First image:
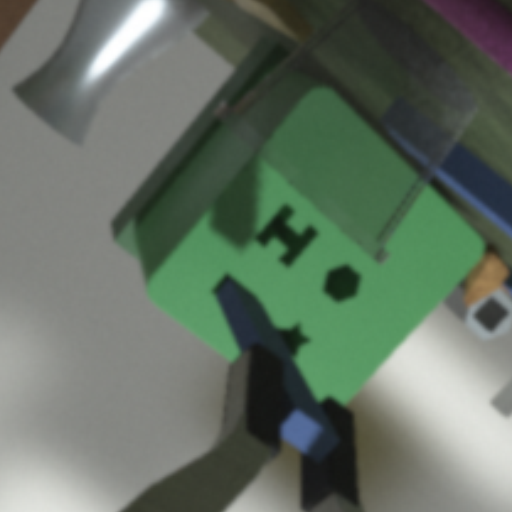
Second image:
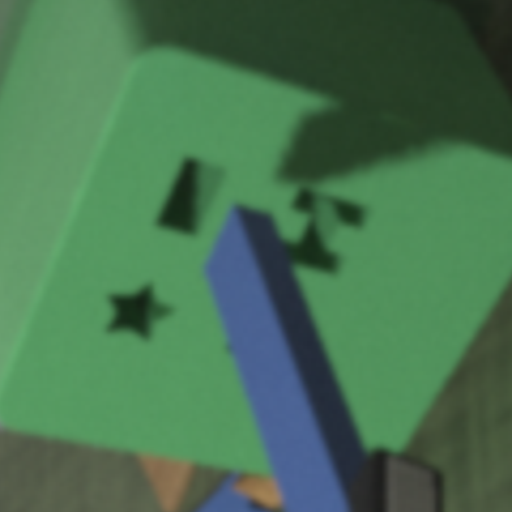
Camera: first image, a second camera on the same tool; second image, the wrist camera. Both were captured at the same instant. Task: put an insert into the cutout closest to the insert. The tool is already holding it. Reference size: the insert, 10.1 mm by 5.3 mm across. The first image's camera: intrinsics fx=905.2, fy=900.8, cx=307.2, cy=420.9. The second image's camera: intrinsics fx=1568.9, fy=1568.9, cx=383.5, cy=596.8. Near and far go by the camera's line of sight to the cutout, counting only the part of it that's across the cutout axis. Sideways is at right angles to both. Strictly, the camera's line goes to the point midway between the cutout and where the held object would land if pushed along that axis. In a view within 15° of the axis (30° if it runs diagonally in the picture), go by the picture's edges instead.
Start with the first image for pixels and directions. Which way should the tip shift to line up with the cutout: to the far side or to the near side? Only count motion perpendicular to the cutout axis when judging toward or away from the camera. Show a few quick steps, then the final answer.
The first image: tip at (238, 299), cutout at (235, 295)
The second image: tip at (237, 240), cutout at (191, 197)
Let g be the gap along the axis, d the offset away from the first image's camera, and s the offset to the right in the first image
s ≈ 0.3 mm
In the first image it looks 1.3 mm out along the axis: 0.36 g + 0.93 d = 1.3
In the second image it looks 6.8 mm out along the axis: 0.58 g + 0.37 d + 0.72 s = 6.8
Solving: g = 13.9 mm, d = -4.0 mm
Answer: far side

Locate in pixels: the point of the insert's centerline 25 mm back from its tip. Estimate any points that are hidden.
(258, 338)

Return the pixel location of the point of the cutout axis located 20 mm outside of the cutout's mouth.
(249, 323)

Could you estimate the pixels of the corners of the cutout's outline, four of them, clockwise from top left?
(226, 272), (260, 299), (243, 317), (210, 291)

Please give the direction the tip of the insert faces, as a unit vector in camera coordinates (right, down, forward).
[-0.23, -0.45, 0.86]

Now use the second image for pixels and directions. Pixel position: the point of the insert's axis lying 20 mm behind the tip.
(274, 340)

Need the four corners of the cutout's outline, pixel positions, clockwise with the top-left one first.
(185, 156), (229, 168), (197, 237), (153, 225)

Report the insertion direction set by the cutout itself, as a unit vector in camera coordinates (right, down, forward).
[-0.28, -0.73, 0.62]

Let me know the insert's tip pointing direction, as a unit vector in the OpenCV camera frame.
[-0.28, -0.73, 0.62]

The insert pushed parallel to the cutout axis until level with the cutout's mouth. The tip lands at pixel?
(214, 179)

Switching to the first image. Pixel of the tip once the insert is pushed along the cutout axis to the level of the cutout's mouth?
(229, 281)
